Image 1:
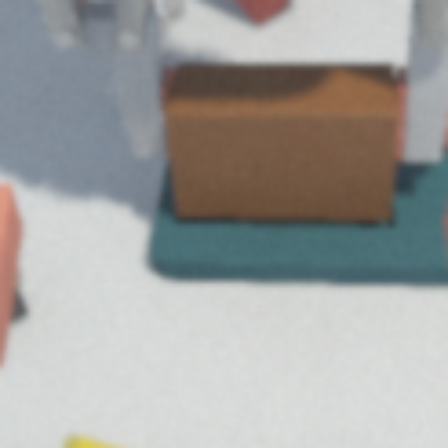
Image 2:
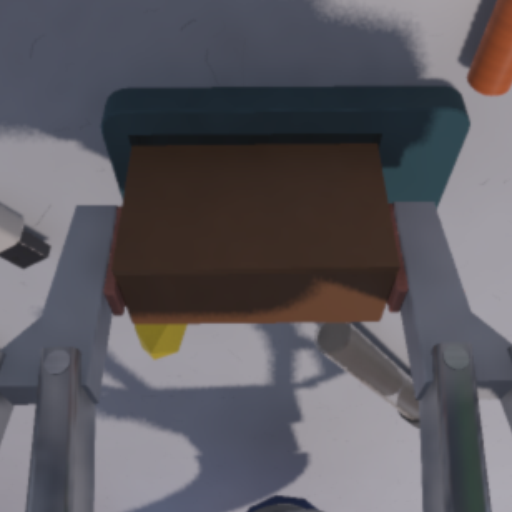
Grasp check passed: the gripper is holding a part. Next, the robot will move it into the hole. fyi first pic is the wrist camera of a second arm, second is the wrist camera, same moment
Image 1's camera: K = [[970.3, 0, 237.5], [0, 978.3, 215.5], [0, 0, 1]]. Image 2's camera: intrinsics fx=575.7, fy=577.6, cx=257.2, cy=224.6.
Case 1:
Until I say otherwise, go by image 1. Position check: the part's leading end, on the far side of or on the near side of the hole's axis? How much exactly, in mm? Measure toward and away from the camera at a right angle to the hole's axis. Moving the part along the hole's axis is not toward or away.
Near side, 0.5 mm
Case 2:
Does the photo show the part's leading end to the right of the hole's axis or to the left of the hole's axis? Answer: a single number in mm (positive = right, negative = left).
-0.2
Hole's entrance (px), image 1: (286, 194)
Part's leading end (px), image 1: (285, 192)
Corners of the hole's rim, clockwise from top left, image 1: (186, 164), (392, 166), (395, 227), (175, 223)
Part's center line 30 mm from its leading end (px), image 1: (283, 101)
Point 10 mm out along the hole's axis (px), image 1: (285, 166)
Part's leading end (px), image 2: (255, 175)
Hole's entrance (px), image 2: (255, 169)
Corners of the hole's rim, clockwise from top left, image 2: (127, 134), (382, 133), (366, 200), (145, 201)
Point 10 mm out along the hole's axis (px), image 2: (255, 201)
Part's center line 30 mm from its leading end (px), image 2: (256, 280)
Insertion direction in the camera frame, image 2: [-0.01, -0.81, 0.59]
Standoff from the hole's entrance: 1.2 mm
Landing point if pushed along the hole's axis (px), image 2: (255, 171)
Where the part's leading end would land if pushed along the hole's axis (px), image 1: (285, 195)
